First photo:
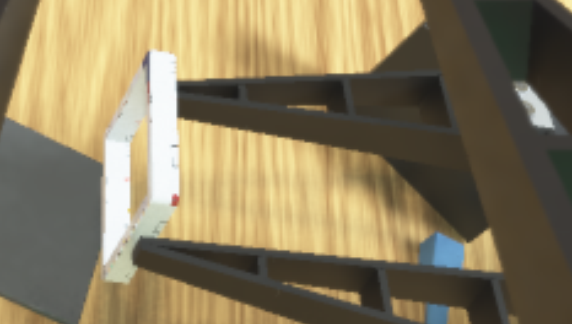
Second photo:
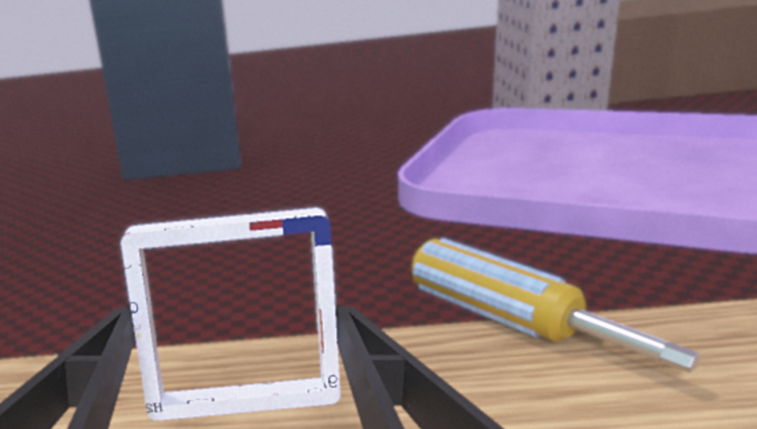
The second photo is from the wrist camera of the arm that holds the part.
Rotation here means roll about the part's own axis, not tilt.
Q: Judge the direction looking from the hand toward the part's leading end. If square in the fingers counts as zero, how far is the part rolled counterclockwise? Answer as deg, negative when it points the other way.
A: +5
